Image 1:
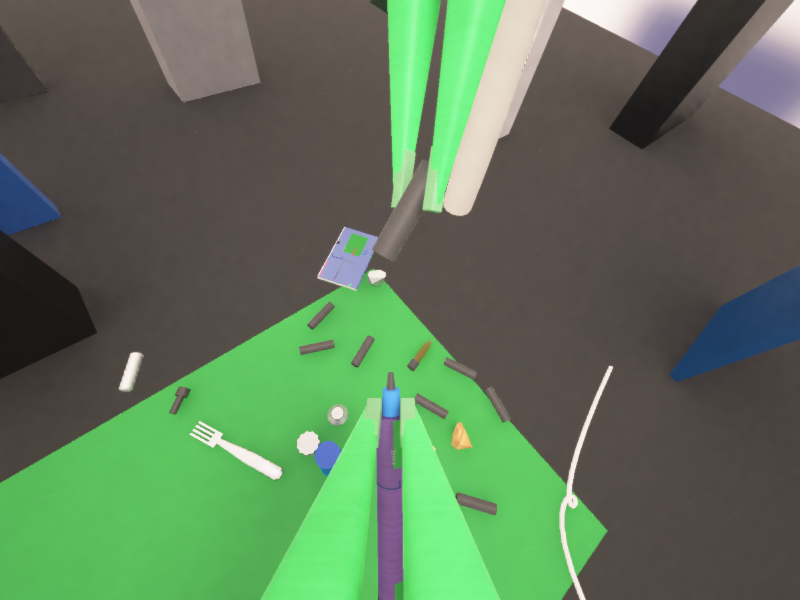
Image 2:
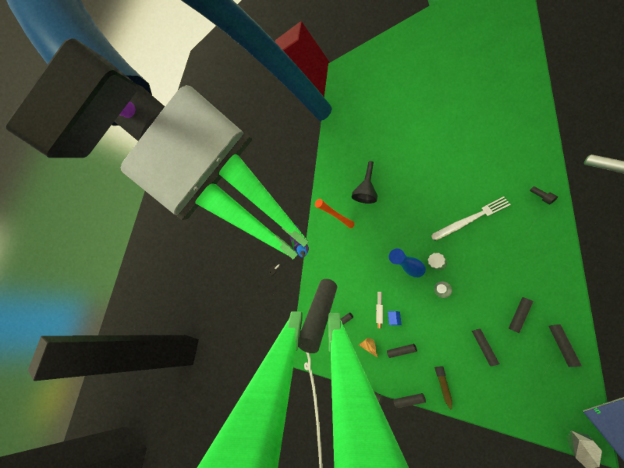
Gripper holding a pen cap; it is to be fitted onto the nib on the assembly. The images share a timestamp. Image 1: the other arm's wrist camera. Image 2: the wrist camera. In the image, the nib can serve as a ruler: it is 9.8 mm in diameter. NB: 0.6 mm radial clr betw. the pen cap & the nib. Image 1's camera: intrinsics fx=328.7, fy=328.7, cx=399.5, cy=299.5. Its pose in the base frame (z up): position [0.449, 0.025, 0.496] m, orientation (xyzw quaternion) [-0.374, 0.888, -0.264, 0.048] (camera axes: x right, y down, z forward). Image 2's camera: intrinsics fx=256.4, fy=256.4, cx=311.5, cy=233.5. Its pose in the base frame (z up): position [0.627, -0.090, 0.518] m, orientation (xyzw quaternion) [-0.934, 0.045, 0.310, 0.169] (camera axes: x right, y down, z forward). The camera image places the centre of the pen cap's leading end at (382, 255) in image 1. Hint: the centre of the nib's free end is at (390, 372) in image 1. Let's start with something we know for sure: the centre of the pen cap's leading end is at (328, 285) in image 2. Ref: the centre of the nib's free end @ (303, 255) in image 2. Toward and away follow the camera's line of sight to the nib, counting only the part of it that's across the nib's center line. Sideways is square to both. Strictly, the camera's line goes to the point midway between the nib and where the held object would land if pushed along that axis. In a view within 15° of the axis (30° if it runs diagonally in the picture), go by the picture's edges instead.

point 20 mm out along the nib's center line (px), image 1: (390, 334)
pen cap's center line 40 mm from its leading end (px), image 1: (421, 188)
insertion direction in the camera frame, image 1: [0.01, 1.00, 0.07]
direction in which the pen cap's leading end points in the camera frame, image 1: [-0.51, 0.84, 0.17]
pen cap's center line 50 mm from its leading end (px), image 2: (308, 342)
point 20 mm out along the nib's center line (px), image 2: (306, 262)
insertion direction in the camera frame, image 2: [-0.15, -0.23, 0.96]
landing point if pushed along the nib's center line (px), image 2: (315, 259)
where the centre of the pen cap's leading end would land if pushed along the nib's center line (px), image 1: (384, 366)
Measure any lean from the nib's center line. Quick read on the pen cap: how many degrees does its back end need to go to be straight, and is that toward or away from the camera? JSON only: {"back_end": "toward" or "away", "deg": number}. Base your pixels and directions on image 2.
{"back_end": "toward", "deg": 9}
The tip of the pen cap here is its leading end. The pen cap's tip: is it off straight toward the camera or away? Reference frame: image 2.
Toward, by 9°.
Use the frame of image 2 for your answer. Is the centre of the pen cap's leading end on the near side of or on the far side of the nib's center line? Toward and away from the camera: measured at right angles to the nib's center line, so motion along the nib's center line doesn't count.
far side
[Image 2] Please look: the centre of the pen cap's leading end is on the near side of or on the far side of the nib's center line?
far side
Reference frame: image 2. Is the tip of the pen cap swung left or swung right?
It's swung right.
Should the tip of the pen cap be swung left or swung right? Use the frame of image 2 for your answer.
It should be swung left.
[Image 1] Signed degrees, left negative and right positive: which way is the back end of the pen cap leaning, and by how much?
+31°
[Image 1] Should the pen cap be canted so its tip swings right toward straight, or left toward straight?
Right
